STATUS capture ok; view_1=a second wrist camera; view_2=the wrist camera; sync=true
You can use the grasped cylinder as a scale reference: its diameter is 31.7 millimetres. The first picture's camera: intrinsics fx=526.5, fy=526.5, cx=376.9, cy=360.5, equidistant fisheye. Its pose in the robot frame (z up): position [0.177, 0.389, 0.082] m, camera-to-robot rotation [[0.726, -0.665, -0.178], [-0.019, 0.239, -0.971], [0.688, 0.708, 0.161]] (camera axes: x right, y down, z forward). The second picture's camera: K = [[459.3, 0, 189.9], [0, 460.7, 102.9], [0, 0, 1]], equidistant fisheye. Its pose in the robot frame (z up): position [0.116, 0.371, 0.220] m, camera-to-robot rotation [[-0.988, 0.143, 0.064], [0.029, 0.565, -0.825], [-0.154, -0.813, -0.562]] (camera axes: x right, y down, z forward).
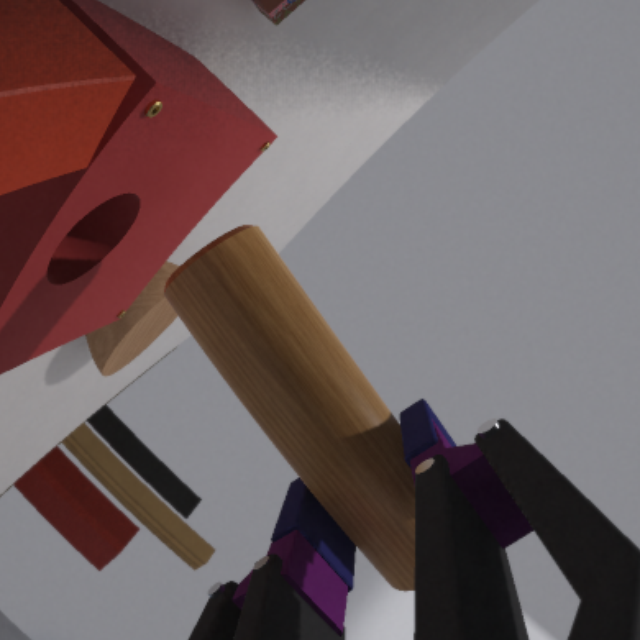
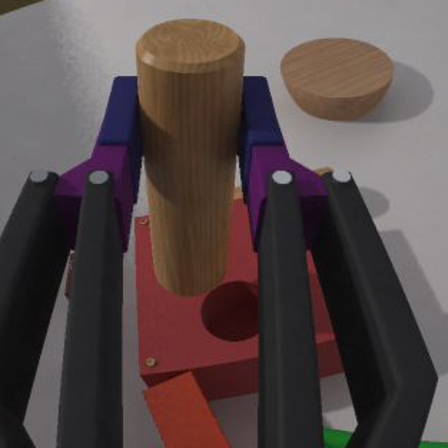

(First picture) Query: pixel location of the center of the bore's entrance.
[94, 240]
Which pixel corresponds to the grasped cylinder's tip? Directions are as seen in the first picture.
[207, 255]
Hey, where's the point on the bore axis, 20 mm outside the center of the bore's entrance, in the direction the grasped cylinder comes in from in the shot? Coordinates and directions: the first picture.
[140, 291]
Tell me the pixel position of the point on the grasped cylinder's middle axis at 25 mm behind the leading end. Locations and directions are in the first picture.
[260, 330]
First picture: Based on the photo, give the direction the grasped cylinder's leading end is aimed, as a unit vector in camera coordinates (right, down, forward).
[-0.57, -0.80, -0.18]
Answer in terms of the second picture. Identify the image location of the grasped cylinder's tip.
[190, 268]
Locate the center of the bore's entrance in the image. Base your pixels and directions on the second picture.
[236, 310]
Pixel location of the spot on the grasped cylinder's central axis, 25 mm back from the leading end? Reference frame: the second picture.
[190, 233]
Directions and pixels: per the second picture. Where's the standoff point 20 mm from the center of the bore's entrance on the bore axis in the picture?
[232, 288]
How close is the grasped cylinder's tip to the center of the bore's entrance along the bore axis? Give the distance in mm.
25.2 mm
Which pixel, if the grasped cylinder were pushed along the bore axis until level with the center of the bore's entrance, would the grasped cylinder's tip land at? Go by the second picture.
[198, 297]
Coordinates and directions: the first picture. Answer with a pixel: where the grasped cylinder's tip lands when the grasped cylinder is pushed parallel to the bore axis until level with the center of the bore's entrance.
[148, 193]
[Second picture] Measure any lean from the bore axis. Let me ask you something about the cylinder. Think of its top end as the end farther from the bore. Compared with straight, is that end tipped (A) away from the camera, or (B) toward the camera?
B
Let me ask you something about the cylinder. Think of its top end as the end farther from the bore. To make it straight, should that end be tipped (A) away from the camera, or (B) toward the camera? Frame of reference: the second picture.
A
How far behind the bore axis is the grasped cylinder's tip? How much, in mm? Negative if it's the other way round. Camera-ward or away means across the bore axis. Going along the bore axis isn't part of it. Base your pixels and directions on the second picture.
11.7
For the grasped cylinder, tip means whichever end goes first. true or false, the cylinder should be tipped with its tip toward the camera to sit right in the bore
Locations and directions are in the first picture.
false
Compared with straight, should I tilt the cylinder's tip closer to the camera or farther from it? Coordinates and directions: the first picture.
Farther from the camera.
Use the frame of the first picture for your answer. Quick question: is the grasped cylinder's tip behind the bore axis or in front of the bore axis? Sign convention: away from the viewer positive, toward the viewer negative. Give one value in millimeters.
3.2
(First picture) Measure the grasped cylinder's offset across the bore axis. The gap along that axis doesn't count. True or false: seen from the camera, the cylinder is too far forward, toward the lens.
False
